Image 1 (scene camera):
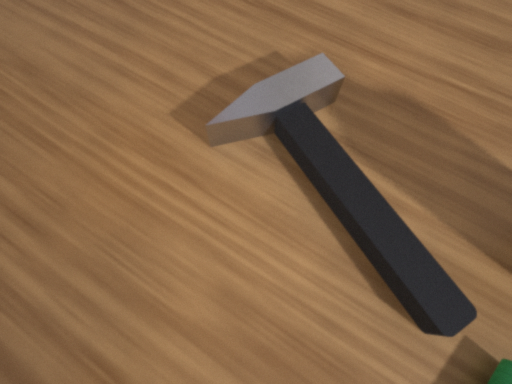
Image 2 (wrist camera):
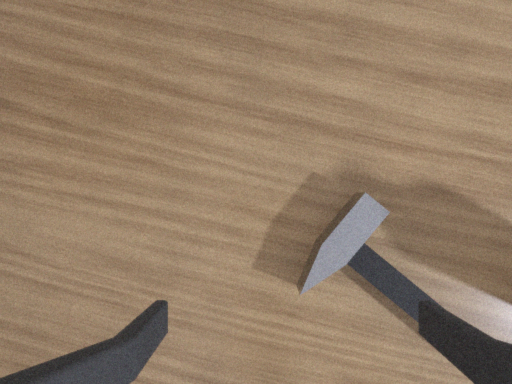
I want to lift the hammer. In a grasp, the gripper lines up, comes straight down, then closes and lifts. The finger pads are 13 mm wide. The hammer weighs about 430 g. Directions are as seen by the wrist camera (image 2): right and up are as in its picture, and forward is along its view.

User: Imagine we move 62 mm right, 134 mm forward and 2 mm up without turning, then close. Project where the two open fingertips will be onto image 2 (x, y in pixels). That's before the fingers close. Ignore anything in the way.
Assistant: (288, 244) and (400, 244)

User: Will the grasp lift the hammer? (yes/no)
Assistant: yes
